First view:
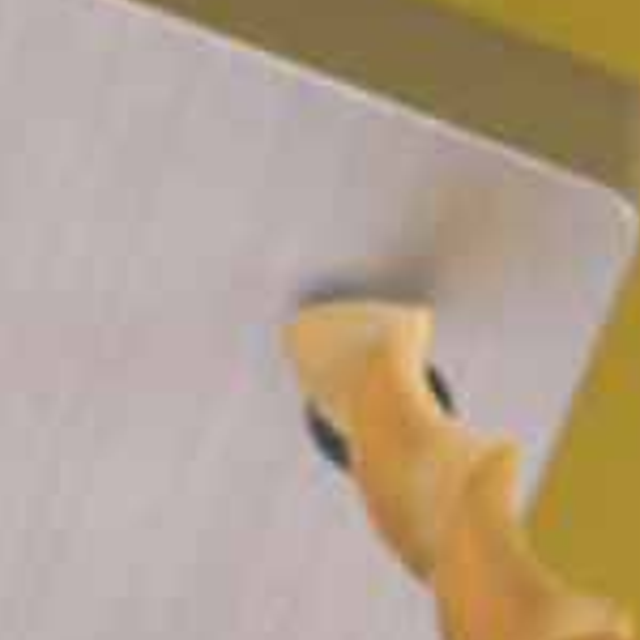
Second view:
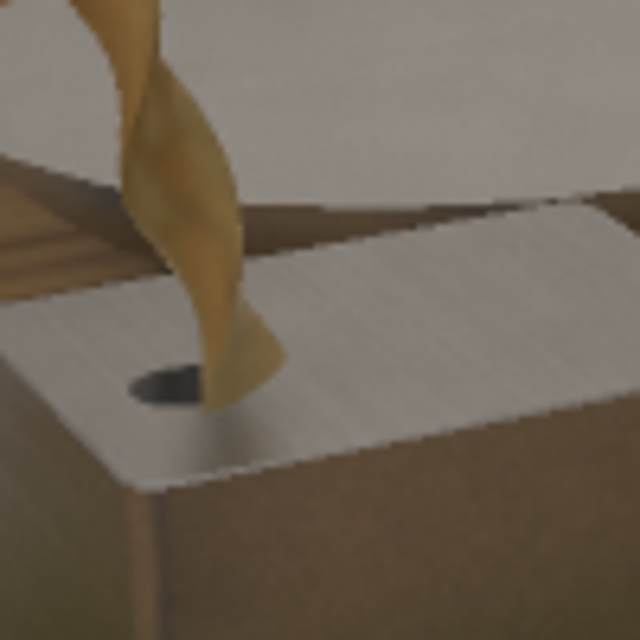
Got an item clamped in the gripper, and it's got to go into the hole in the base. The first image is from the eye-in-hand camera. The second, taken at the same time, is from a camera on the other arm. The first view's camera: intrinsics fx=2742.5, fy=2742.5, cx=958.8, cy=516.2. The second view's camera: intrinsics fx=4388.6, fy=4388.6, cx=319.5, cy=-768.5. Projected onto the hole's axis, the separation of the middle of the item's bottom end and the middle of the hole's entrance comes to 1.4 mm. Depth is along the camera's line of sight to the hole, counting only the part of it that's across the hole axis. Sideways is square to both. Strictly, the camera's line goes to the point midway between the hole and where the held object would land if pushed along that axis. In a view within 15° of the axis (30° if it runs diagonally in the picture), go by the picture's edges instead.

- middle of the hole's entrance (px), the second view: (185, 386)

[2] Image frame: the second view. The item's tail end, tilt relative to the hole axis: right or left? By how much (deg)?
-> left, 13°
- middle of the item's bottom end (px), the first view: (355, 330)
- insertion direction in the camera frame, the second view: [0.06, 0.99, 0.09]

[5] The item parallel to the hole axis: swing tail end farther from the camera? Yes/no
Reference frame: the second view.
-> yes

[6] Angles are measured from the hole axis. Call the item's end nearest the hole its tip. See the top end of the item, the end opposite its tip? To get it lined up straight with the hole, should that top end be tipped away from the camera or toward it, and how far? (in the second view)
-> Away from the camera, 12 degrees.
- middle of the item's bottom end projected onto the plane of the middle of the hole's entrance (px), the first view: (358, 322)
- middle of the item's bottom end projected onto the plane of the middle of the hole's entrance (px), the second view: (245, 399)
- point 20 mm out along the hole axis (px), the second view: (167, 117)
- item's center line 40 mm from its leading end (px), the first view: (530, 630)
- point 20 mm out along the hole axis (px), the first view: (332, 562)
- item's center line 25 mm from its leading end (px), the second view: (142, 83)

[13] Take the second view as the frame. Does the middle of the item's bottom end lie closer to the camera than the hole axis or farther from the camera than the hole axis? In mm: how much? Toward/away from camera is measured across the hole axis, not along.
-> closer, 3.6 mm
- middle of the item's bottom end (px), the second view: (243, 380)
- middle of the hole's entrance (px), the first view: (379, 413)

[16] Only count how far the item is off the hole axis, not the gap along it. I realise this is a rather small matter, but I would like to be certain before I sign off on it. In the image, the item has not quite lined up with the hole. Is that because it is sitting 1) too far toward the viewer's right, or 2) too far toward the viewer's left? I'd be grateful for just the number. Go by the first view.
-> 2

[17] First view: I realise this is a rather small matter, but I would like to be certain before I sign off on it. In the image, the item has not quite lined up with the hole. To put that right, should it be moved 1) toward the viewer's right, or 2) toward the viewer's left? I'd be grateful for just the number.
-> 1
